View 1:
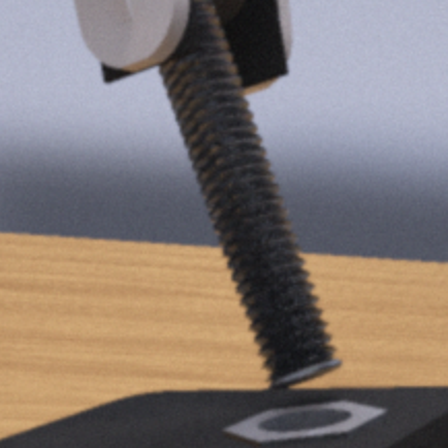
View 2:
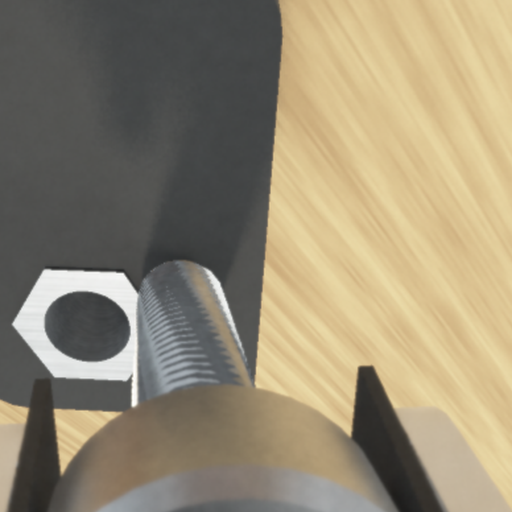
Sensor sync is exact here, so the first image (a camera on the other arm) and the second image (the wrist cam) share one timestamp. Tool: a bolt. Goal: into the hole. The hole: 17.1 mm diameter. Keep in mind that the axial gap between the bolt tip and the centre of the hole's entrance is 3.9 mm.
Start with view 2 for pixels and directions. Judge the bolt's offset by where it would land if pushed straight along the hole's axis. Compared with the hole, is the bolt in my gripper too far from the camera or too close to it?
It's too close to the camera.

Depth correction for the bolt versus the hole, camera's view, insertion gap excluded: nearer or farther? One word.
farther

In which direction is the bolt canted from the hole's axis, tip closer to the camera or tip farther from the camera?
Farther

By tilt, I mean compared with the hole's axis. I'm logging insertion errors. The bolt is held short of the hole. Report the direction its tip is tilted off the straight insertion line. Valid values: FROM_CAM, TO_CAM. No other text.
FROM_CAM

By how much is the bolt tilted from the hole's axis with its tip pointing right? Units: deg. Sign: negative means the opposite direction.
-2

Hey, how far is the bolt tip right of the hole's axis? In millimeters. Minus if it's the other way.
16.1

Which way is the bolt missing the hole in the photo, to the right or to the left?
It's missing it to the right.
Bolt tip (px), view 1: (306, 378)
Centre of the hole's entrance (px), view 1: (304, 420)
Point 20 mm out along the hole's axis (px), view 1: (290, 309)
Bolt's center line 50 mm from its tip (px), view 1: (225, 148)
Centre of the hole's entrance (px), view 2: (87, 327)
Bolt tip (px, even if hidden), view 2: (179, 300)
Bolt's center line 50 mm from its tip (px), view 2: (196, 407)
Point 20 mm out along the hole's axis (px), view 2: (69, 393)
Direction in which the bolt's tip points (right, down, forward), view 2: [-0.04, -0.29, 0.96]
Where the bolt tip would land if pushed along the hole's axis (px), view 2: (180, 288)
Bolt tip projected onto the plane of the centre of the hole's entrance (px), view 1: (309, 397)

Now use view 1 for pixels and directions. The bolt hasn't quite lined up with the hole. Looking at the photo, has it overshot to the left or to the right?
It has overshot to the right.

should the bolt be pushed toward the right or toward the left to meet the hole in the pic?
toward the left
